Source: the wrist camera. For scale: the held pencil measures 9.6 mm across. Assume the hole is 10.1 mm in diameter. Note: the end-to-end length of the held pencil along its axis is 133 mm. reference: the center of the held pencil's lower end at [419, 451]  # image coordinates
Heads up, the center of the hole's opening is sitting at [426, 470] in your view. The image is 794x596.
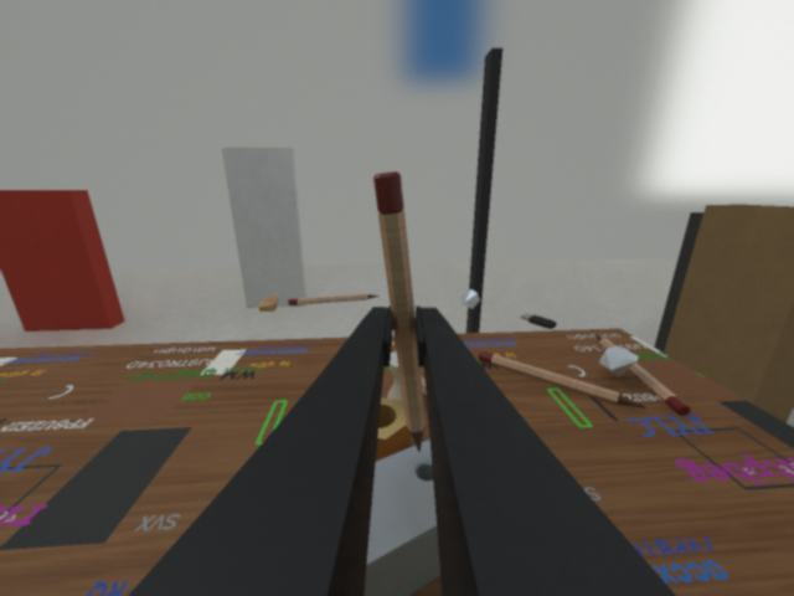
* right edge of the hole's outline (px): [436, 471]
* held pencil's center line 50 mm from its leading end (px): [409, 370]
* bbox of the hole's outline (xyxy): [416, 462, 436, 479]
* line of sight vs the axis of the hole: 44°
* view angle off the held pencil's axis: 41°
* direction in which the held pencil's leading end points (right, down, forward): [0.11, 0.91, 0.41]
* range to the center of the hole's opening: 18.0 cm
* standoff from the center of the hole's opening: 2.8 mm
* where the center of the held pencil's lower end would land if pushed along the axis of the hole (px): [419, 455]
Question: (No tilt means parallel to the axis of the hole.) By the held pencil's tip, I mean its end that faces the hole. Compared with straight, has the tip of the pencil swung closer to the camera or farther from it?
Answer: farther
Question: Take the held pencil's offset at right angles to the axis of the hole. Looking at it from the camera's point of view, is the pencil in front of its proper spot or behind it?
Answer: behind
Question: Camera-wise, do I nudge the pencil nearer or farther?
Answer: nearer
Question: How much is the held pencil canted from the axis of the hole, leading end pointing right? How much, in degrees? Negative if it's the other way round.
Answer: 6
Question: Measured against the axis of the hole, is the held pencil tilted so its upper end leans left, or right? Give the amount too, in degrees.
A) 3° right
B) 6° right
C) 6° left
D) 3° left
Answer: C
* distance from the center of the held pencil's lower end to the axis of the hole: 9.8 mm
